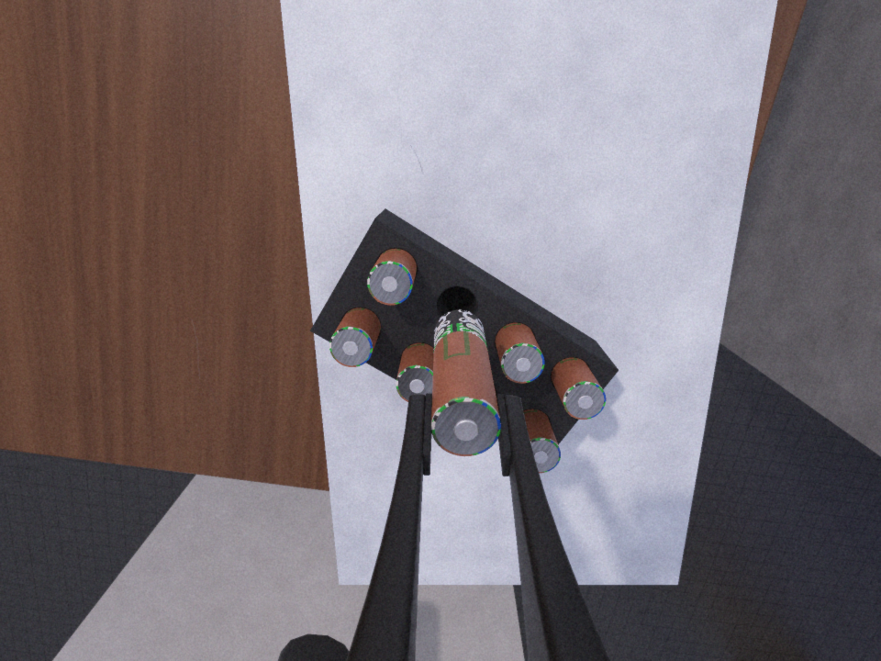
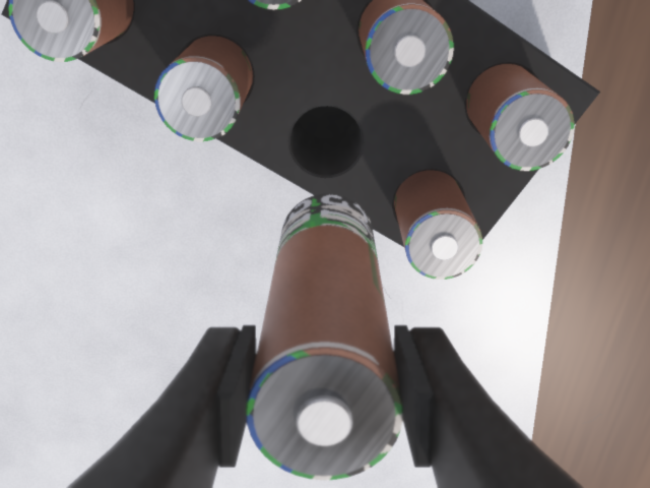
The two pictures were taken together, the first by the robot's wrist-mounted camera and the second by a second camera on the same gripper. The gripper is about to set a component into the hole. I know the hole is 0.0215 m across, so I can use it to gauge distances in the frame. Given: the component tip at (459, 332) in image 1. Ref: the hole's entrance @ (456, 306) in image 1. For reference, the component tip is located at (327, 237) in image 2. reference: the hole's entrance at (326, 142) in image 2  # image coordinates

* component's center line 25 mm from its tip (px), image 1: (461, 359)
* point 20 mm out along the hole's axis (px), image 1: (457, 318)
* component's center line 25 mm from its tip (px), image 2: (326, 281)
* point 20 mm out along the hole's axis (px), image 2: (326, 163)
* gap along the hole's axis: 56 mm
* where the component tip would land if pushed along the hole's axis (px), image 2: (326, 159)
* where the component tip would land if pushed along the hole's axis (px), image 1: (456, 296)

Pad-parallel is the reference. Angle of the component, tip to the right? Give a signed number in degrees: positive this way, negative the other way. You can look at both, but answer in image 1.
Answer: -0.5

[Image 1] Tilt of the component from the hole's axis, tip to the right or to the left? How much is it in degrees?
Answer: left, 0.1°

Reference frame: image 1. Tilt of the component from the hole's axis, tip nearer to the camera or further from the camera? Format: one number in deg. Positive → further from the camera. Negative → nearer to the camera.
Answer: -4.8

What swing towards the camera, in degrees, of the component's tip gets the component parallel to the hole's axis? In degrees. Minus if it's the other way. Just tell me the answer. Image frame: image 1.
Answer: -4.8

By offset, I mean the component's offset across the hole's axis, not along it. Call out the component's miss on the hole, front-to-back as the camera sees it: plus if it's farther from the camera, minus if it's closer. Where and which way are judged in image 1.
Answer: -5 mm

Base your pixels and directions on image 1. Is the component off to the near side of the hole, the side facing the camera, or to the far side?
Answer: near
